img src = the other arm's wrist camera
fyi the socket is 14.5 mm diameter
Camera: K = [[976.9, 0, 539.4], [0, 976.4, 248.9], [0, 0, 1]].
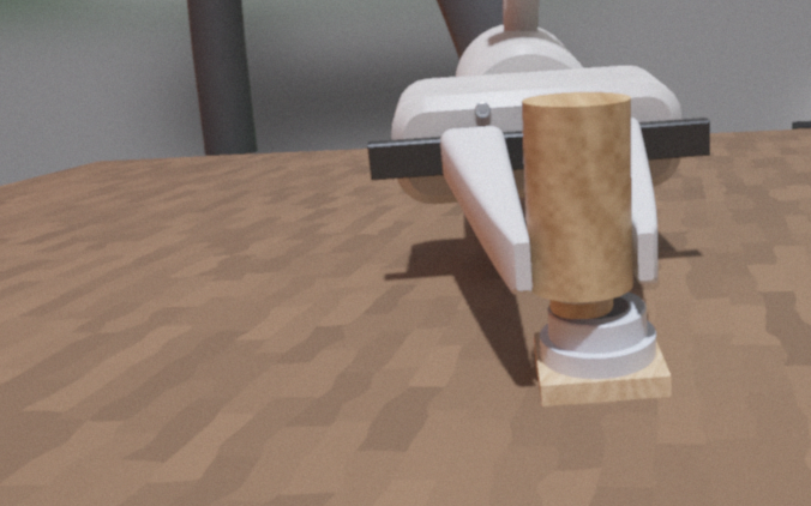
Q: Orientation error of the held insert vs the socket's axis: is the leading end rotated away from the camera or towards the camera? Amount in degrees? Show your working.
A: Leading end at x=581, y=308
30 mm back along its center line: x=578, y=174
If it were straight, that would be at x=575, y=176
The difference has a component of 2.0 px away from the camera
At about 1.24 px/mm, that's 2.0 / 1.24 = 1.6 mm
Its tail end leans asin(1.6 / 30) = 3° that way, so its leading end points towards the camera
Answer: Towards, 3 degrees

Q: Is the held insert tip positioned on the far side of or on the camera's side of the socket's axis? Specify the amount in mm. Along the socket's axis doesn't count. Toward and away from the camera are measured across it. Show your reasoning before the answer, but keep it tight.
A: Leading end at x=581, y=308, socket at x=596, y=305
Gap along the axis ≈ 0.5 mm
Pushed straight in, it lands at x=581, y=310
Its miss has a component of 4.4 px towards the camera
Scale that way ≈ 1.76 px/mm
Offset = 4.4 / 1.76 = 2.5 mm
Answer: Camera's side, 2.5 mm

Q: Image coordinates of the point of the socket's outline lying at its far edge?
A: x=595, y=293

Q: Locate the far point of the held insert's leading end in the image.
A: x=581, y=298

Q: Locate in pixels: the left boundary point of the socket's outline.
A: x=563, y=307

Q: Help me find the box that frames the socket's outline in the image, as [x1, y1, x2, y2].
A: [563, 293, 629, 319]

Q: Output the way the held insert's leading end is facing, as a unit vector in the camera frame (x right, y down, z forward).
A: [0.04, 0.96, 0.28]

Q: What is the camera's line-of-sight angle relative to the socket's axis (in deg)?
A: 67 degrees

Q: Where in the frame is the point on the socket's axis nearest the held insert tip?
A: x=596, y=303
